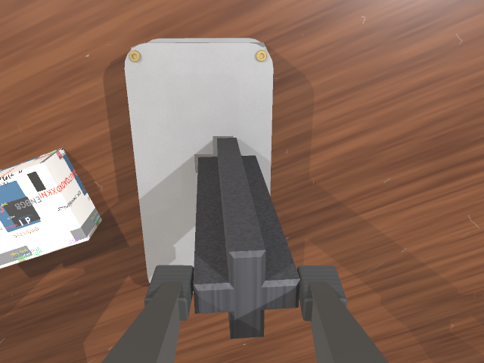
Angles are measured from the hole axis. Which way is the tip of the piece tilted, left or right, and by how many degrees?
Left, 5 degrees

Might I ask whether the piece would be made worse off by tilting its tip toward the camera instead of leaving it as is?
No

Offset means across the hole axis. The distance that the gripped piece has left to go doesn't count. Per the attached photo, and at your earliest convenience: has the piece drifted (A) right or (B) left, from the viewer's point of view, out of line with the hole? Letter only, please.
A
